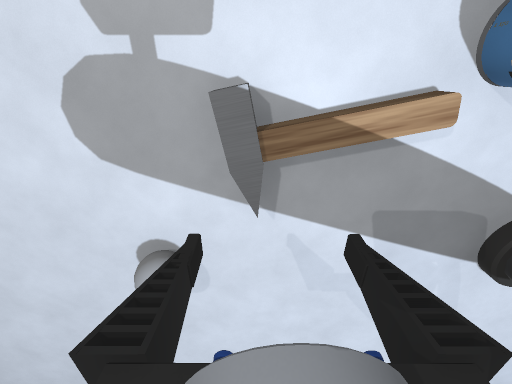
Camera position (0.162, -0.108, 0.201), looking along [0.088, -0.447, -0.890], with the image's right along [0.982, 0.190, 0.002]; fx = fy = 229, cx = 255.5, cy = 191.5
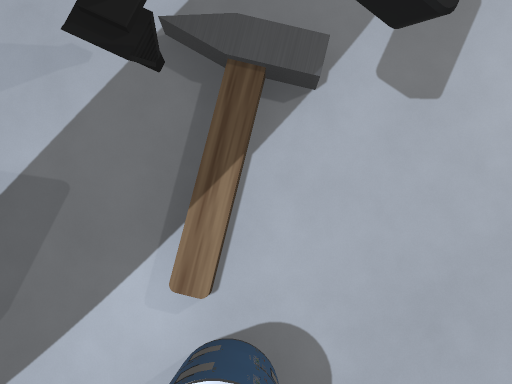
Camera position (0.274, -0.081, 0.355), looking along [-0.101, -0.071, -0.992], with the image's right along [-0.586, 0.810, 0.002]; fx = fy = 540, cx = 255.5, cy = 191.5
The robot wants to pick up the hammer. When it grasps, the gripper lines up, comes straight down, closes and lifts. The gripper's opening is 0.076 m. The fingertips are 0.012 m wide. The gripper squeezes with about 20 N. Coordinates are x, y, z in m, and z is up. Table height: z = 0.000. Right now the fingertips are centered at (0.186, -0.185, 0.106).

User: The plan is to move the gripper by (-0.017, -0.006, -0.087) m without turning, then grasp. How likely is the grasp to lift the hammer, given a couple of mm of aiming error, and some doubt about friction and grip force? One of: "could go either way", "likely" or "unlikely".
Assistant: could go either way

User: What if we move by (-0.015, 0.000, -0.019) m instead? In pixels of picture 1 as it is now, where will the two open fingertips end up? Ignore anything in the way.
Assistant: (184, 219) and (310, 220)

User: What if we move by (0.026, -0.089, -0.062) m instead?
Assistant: (235, 277) and (314, 277)

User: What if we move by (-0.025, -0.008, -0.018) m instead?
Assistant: (165, 228) and (290, 229)

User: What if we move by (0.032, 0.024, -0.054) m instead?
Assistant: (265, 174) and (373, 174)
